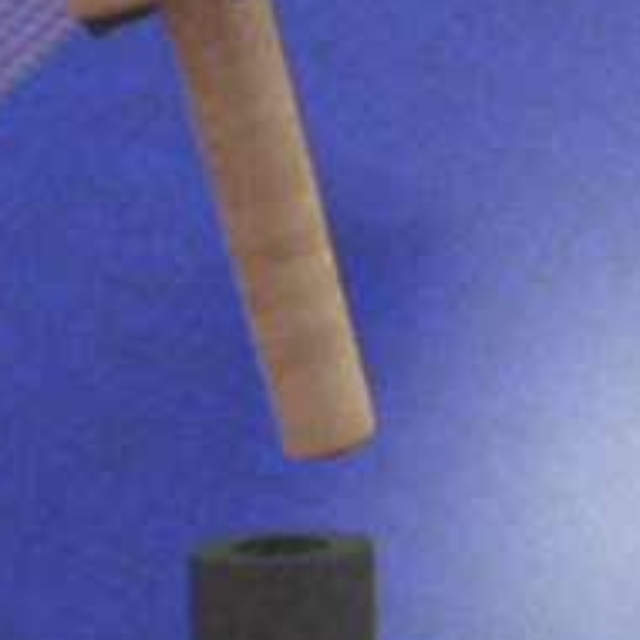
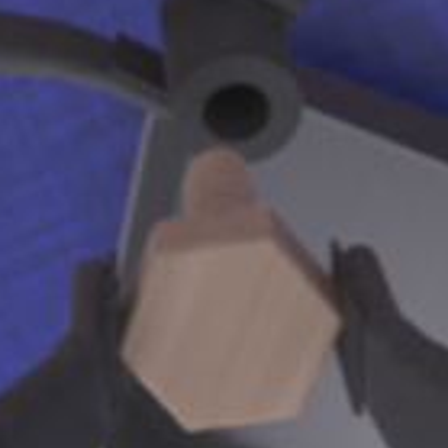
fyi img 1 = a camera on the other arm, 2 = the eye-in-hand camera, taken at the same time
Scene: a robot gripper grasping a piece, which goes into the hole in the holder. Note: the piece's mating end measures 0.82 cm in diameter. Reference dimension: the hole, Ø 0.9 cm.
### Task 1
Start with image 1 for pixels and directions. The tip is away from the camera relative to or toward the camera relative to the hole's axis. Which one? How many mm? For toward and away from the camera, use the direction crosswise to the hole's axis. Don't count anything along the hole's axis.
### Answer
toward, 1 mm

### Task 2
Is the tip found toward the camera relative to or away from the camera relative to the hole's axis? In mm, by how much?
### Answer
toward, 1 mm

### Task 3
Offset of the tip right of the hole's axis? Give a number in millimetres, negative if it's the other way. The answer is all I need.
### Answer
+5

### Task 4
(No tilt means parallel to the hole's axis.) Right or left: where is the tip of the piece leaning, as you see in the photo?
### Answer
right

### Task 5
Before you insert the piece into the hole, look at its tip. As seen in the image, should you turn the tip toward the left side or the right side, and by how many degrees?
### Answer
The left side, 13 degrees

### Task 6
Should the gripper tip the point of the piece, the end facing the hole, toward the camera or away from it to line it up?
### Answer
Toward the camera

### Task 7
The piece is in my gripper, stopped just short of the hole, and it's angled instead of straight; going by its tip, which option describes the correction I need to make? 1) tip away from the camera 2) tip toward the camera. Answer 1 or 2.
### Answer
2
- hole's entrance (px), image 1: (279, 545)
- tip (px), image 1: (330, 442)
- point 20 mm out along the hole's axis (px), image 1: (271, 320)
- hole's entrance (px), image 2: (236, 112)
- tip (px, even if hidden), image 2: (218, 178)
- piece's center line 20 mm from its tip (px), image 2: (222, 232)
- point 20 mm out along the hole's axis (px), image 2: (253, 204)
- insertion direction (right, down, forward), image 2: [0.00, -0.62, 0.78]
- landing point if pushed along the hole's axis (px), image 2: (212, 137)
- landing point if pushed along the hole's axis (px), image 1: (332, 544)

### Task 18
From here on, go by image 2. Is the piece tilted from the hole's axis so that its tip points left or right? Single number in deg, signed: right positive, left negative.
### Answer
+1

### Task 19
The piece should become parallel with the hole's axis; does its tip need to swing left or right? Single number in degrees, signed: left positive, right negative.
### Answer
+1
